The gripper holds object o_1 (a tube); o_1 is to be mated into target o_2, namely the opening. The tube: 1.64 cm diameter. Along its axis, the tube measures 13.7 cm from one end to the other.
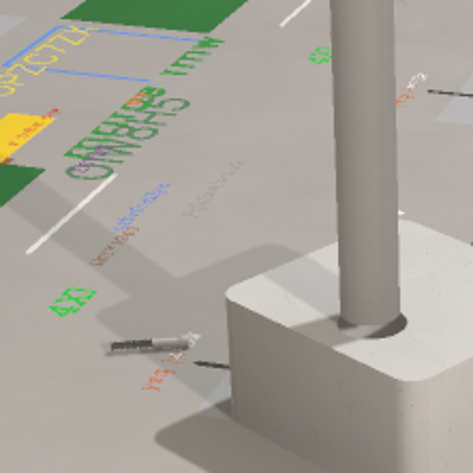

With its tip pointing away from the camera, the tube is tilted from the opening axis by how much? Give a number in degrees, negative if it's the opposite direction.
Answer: 0
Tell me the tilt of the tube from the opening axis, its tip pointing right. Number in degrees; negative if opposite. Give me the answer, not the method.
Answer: 0
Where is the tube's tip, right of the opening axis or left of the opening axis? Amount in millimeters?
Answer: 0.4 mm left
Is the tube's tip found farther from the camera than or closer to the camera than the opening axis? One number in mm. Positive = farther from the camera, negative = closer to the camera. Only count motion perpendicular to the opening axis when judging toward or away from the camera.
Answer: 1.3
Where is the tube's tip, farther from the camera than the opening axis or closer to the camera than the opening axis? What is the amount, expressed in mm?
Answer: 1.3 mm farther
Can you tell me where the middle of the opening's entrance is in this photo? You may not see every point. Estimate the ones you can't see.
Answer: (372, 322)
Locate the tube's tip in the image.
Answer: (370, 311)
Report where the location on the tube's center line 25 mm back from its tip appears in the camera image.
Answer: (368, 229)
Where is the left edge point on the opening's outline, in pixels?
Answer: (336, 323)
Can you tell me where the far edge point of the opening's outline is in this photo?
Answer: (371, 306)
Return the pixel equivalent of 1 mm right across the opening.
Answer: 3.7
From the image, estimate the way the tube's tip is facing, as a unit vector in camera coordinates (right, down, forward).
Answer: [-0.01, 0.91, 0.42]
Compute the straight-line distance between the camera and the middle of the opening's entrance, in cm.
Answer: 59.3 cm
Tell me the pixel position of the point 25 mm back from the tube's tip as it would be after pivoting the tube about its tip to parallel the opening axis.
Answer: (368, 229)
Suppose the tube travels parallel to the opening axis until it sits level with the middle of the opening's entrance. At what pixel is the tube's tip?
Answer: (370, 320)
